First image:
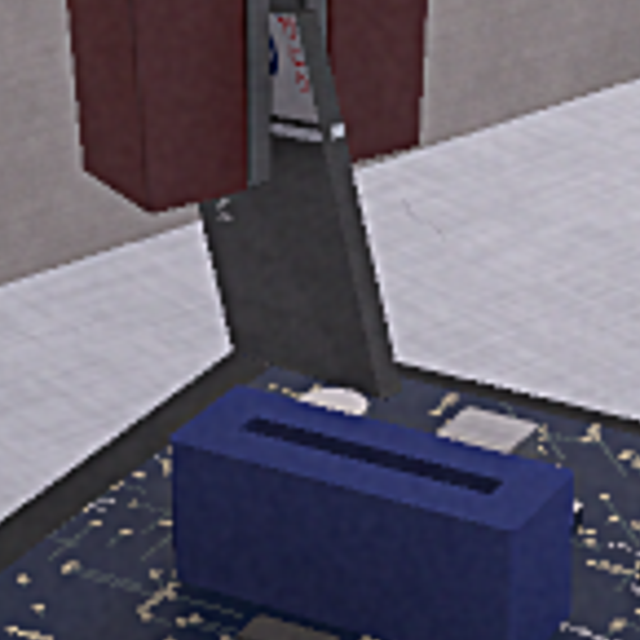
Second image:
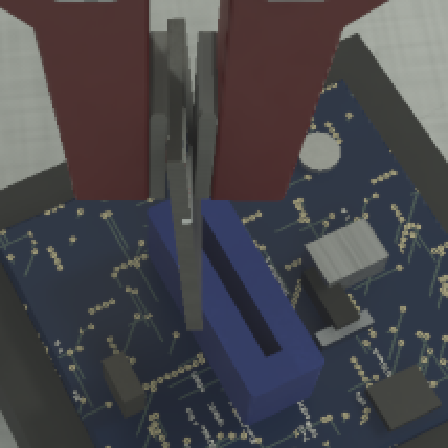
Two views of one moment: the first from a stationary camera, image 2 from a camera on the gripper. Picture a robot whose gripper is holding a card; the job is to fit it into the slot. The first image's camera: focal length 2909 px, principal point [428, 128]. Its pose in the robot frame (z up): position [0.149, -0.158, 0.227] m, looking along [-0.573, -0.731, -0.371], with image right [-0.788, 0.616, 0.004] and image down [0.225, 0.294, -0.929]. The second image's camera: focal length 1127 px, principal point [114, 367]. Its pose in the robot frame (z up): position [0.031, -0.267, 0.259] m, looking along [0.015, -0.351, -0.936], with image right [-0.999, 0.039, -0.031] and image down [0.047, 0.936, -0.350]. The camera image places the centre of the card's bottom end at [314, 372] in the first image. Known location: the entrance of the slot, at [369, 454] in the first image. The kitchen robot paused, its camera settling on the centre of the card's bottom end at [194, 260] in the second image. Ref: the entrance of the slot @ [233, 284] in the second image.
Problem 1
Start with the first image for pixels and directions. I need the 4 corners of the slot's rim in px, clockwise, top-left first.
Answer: [238, 429], [254, 416], [504, 481], [490, 494]
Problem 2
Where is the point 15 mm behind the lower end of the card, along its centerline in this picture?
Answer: [275, 202]
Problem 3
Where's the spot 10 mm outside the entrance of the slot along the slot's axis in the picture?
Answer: [369, 349]
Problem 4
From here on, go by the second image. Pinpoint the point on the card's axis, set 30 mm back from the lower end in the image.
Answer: [177, 98]
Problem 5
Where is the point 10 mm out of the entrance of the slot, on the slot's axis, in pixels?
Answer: [238, 254]
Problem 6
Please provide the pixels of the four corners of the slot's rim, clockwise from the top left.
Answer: [186, 221], [202, 214], [282, 350], [265, 357]
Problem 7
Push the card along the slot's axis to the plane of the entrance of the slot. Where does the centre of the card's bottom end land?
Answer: [192, 290]
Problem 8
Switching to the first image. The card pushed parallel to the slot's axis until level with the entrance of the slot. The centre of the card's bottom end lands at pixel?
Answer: [315, 478]
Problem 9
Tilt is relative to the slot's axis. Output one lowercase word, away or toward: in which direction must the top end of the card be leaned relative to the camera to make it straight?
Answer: toward
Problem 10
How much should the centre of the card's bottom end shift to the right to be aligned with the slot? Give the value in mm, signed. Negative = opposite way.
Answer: 4.6
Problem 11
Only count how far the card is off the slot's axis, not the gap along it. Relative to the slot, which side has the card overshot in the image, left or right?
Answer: Left
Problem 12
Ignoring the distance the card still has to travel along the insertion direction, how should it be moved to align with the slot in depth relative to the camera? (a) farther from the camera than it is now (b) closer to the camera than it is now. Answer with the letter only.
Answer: a
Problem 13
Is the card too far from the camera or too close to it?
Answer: Too close to the camera, by 4.1 mm.
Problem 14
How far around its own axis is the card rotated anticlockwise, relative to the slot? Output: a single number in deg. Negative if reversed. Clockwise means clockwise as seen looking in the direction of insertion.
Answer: -27
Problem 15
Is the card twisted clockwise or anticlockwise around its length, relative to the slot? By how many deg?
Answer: Clockwise, 27°
